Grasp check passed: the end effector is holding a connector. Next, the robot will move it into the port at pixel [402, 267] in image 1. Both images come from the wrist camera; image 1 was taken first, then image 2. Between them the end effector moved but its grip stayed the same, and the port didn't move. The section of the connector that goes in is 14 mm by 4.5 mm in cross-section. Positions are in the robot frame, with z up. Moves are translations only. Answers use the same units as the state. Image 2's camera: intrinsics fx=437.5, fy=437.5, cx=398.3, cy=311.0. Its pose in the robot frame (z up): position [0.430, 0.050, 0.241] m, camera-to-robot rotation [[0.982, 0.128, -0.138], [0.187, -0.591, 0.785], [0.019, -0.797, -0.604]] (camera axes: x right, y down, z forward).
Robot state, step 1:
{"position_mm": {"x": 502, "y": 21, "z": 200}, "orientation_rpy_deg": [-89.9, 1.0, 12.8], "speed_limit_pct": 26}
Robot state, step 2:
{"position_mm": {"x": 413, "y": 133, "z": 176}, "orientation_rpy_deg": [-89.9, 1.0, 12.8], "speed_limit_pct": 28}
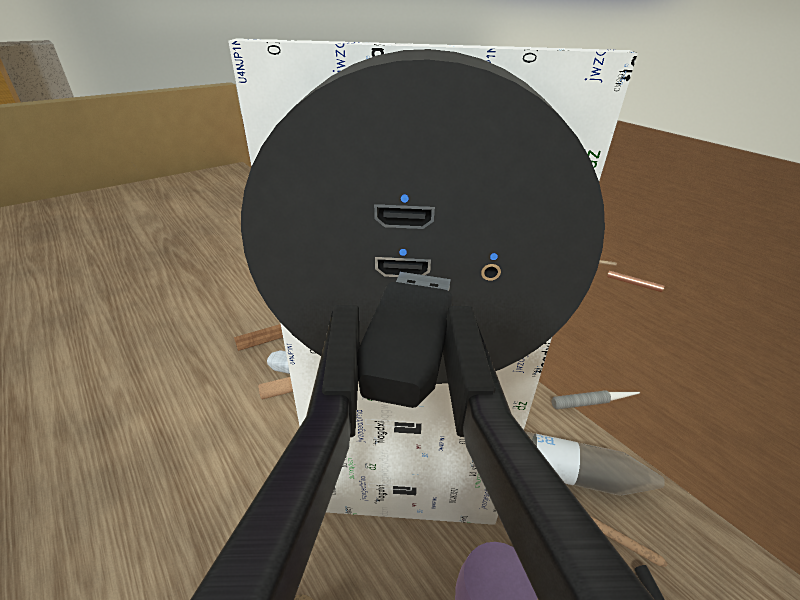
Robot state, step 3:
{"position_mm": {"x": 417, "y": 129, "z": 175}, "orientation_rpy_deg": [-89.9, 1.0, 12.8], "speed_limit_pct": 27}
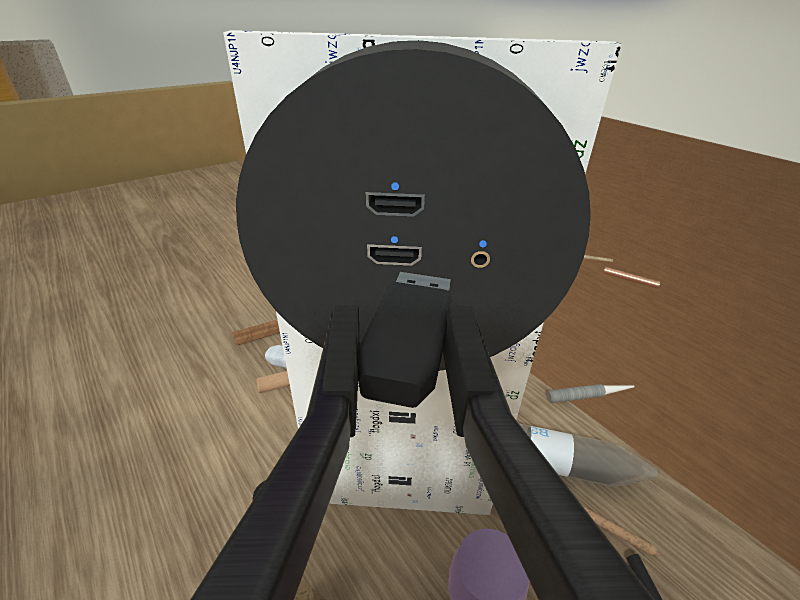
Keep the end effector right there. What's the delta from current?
{"x": 0, "y": 0, "z": 0}

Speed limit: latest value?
27%
